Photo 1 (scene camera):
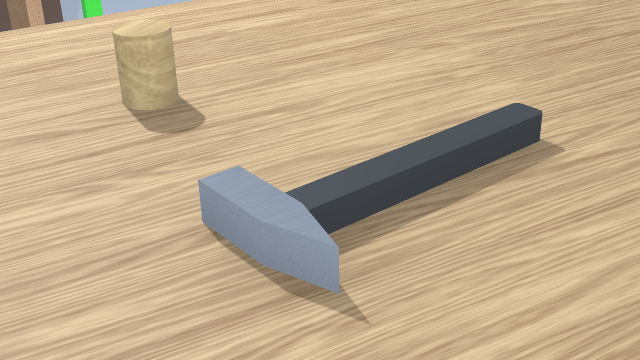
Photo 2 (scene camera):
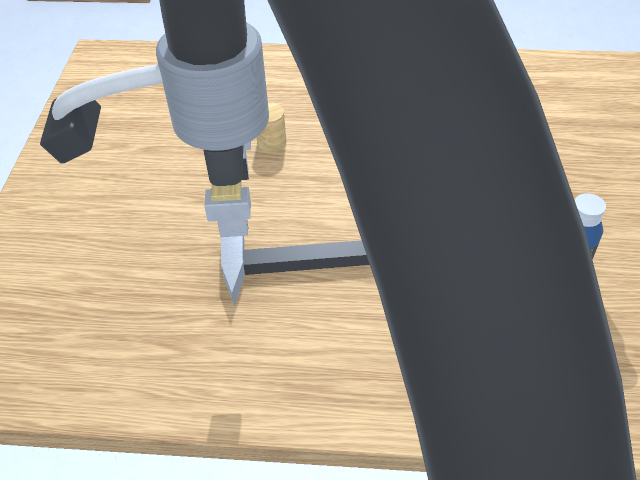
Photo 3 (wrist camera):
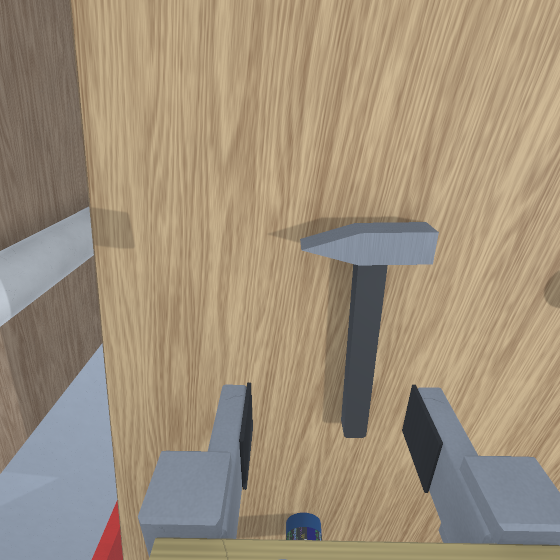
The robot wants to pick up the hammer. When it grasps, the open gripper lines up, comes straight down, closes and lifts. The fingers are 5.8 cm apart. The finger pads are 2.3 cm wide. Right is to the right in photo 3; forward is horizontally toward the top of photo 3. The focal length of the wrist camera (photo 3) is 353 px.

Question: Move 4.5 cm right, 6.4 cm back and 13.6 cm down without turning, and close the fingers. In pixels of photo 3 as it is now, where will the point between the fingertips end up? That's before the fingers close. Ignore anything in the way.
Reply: (361, 337)

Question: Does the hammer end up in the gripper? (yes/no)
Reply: yes

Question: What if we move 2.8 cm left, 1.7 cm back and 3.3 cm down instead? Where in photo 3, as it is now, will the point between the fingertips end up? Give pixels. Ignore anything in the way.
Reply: (261, 380)

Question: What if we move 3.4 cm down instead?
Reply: (321, 351)

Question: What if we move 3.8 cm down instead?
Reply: (320, 345)
